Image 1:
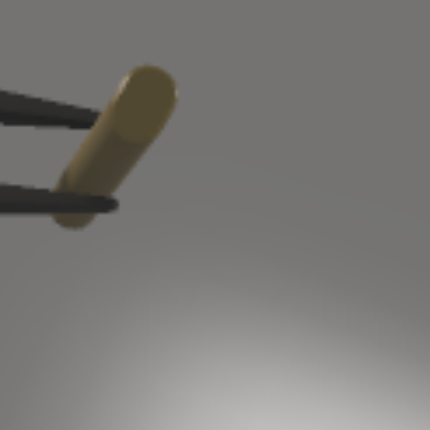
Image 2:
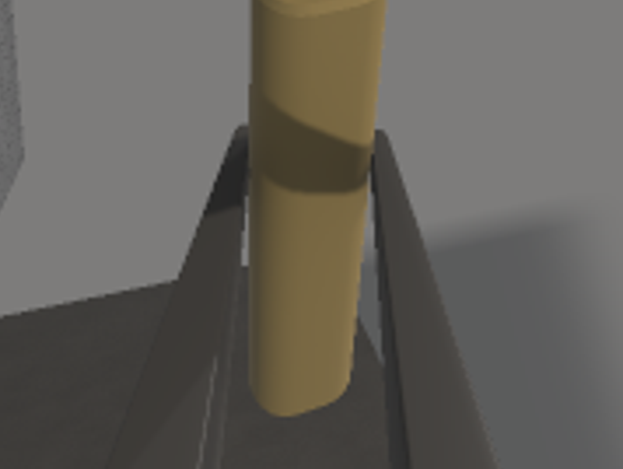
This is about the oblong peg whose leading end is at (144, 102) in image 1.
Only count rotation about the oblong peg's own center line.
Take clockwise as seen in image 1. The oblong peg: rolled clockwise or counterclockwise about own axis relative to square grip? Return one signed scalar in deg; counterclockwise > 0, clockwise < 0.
-18.3
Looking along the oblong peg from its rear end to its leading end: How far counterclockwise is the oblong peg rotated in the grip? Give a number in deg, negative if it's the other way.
18.3
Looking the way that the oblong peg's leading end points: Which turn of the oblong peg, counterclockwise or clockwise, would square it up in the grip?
clockwise
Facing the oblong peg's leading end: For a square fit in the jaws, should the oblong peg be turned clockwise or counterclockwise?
counterclockwise
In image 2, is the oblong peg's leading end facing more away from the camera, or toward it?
away
